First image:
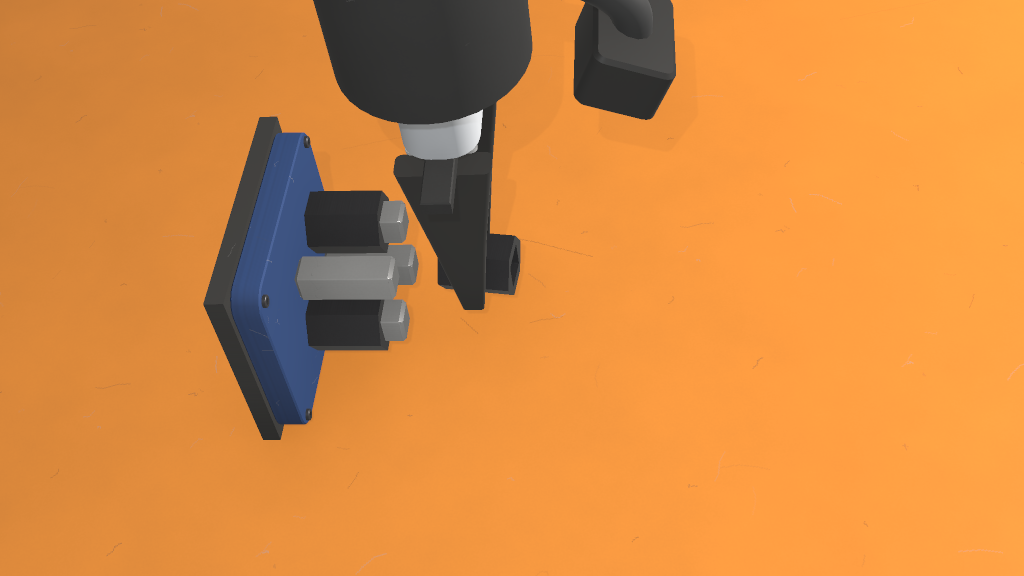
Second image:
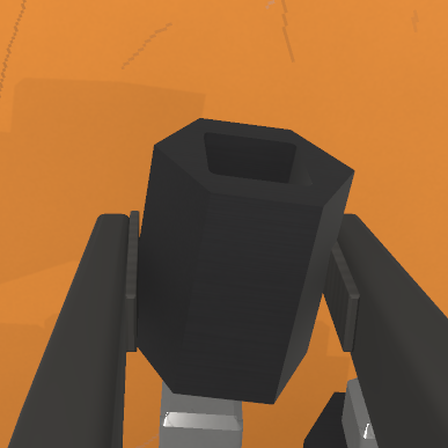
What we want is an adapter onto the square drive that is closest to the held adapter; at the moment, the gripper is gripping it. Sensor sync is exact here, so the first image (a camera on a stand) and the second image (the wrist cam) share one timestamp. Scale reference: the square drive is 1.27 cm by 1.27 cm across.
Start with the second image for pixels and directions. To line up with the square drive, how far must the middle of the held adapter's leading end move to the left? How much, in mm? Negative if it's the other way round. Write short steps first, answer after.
Leading end at (216, 343), square drive at (201, 391)
Gap along the axis ≈ 13.3 mm
Pushed straight on, it lands at (211, 415)
Its miss has a component of 11.5 px to the right
Scale that way ≈ 6.5 px/mm
Offset = 11.5 / 6.5 = 1.8 mm
Final answer: 1.8
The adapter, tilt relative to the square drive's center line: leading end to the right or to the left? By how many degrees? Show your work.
Leading end at (216, 343)
30 mm back along its center line: (255, 157)
If it were straight, that would be at (228, 156)
The difference has a component of 27.2 px to the right
At about 7.71 px/mm, that's 27.2 / 7.71 = 3.5 mm
Its tail end leans asin(3.5 / 30) = 7° that way, so its leading end points to the left
Final answer: 7 degrees left
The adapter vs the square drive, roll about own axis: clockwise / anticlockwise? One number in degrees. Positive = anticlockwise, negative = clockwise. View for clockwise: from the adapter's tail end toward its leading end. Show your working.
Across its leading end, its midline runs from (130, 333) to (301, 353)
Matched to the square drive, that would run from (131, 330) to (301, 356)
So it's rolled about 3° anticlockwise
Final answer: 3
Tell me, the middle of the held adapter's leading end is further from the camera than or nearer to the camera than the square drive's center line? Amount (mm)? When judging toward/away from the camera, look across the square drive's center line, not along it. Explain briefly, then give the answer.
The second image: leading end at (216, 343), square drive at (201, 391)
The first image: leading end at (444, 259), square drive at (415, 264)
Let g be the gap along the axis, d the offset away from the second image's camera, and s the offset to the right in the second image
s ≈ 1.8 mm
In the second image it looks 6.7 mm out along the axis: 0.75 g + 0.66 d - 0.01 s = 6.7
In the first image it looks 12.1 mm out along the axis: 0.98 g + 0.14 d - 0.14 s = 12.1
Solving: g = 13.3 mm, d = -4.9 mm
Final answer: 4.9 mm nearer
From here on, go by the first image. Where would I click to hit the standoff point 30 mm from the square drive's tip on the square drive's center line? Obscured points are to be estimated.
(485, 264)
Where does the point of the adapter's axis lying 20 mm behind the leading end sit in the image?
(491, 263)
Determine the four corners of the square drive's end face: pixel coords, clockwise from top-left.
(415, 247), (419, 263), (416, 282), (412, 265)
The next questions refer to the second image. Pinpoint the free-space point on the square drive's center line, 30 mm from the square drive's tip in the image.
(211, 225)
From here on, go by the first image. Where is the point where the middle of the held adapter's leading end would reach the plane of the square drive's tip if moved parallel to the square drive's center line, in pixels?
(413, 259)
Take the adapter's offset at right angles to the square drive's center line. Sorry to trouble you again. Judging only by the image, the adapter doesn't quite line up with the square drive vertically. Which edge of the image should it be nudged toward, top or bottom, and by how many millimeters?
Bottom, 2.2 mm
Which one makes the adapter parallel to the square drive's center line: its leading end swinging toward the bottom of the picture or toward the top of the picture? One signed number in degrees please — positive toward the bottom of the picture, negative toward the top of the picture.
5
